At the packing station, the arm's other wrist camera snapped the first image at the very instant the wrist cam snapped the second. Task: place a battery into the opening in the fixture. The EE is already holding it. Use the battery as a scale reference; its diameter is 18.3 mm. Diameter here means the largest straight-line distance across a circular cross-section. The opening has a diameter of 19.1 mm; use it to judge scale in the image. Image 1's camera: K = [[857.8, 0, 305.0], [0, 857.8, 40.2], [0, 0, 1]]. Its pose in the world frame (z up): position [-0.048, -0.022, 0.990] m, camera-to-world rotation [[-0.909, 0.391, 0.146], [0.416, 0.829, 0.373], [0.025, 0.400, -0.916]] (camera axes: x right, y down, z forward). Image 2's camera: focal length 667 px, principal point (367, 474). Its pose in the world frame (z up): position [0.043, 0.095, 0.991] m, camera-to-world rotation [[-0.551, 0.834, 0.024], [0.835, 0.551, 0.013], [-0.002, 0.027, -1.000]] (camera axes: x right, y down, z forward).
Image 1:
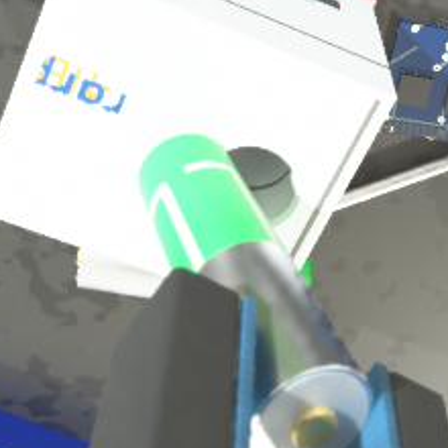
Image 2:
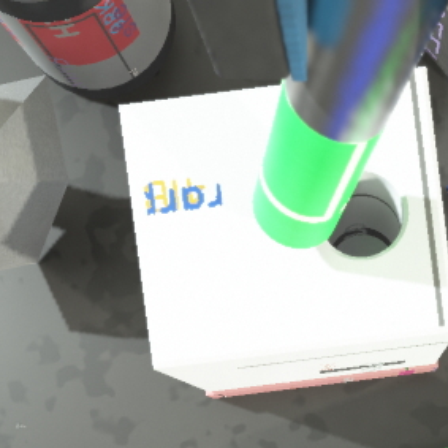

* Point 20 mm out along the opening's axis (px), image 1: (245, 250)
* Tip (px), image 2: (294, 210)
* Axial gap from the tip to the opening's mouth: 4 mm
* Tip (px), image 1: (183, 174)
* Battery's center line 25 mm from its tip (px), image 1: (221, 248)
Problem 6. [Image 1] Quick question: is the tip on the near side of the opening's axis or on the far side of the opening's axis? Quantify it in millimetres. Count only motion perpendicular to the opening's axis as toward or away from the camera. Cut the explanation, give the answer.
Near side, 5 mm
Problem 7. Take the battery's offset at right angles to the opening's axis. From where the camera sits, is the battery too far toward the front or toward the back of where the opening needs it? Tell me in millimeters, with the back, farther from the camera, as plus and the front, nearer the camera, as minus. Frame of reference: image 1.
-5 mm
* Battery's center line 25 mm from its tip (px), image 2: (322, 135)
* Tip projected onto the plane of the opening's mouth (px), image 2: (296, 217)
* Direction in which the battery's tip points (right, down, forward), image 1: [-0.38, -0.37, 0.85]
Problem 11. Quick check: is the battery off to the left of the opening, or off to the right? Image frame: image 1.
It's off to the left.
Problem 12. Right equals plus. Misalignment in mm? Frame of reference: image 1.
-13 mm
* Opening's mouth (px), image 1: (249, 189)
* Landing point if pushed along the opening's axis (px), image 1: (185, 162)
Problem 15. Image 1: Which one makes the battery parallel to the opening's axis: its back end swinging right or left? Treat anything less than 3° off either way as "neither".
Left
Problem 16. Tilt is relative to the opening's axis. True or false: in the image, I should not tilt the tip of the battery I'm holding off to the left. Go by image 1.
True
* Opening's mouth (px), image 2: (360, 212)
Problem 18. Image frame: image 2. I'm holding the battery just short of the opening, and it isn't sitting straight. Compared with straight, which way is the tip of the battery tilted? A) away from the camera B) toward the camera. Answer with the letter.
B
